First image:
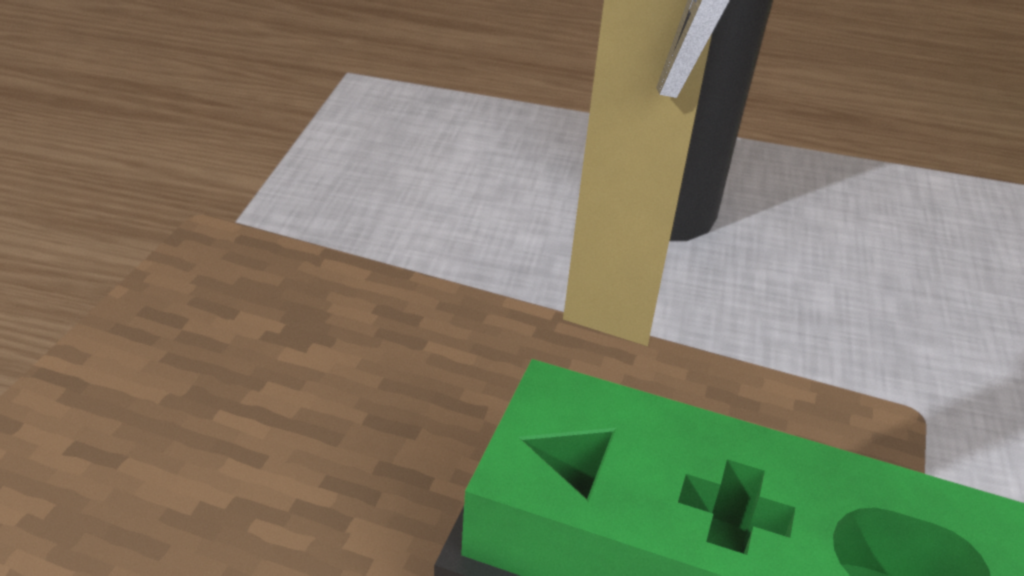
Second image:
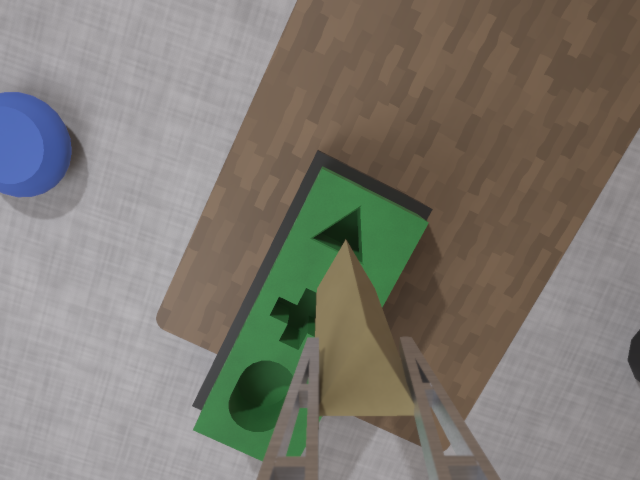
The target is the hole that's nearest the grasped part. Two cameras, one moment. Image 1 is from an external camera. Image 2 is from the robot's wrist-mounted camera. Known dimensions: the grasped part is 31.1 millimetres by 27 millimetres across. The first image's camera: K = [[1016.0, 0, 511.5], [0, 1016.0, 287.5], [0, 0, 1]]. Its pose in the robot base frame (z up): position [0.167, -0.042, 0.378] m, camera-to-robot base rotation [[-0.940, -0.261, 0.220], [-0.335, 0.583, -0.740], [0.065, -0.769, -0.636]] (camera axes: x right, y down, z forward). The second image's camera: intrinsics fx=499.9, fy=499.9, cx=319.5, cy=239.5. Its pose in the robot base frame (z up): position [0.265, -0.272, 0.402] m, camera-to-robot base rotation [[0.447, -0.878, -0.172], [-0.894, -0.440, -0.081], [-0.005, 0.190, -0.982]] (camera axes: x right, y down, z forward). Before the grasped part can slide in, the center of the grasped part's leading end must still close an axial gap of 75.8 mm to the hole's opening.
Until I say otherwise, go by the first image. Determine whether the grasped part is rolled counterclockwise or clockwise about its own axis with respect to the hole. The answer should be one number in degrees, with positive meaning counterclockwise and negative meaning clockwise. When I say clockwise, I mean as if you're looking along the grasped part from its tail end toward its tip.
27

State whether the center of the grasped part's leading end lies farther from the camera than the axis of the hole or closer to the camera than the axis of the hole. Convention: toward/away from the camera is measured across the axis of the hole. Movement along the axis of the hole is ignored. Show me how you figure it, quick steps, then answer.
Tip at [612, 317], hole at [574, 454]
Gap along the axis ≈ 75.8 mm
Pushed straight in, it lands at [588, 459]
Its miss has a component of 2.4 px closer to the camera
Scale that way ≈ 1.88 px/mm
Offset = 2.4 / 1.88 = 1.3 mm
Answer: closer

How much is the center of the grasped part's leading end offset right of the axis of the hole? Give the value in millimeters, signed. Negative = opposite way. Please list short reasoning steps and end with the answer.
Tip at [612, 317], hole at [574, 454]
Gap along the axis ≈ 75.8 mm
Pushed straight in, it lands at [588, 459]
Its miss has a component of 14.8 px right
Scale that way ≈ 2.5 px/mm
Offset = 14.8 / 2.5 = 5.9 mm
Answer: 5.9
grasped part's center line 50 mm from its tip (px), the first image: [632, 200]
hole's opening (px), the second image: [345, 236]
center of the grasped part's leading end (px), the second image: [345, 272]
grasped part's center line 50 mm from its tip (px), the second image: [351, 301]
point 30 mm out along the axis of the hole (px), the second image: [347, 245]
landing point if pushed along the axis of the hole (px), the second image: [340, 244]

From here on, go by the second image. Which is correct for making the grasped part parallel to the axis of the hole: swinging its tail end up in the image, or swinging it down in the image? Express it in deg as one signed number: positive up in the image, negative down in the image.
0
